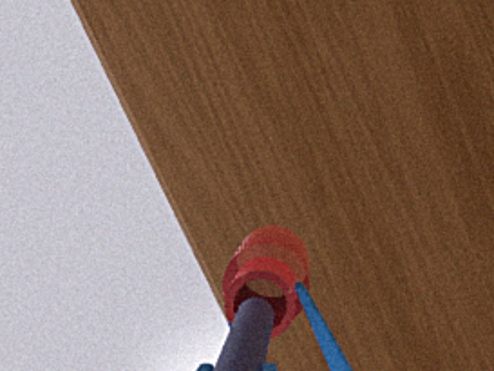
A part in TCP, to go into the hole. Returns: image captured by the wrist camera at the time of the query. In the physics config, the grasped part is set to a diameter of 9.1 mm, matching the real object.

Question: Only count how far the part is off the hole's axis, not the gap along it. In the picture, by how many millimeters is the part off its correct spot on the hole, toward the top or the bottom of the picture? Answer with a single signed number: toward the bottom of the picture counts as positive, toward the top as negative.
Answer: -1.4 mm
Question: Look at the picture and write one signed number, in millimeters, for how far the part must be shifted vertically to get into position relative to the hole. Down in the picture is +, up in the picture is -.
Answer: +1.4 mm
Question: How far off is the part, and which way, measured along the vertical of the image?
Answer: 1.4 mm toward the top
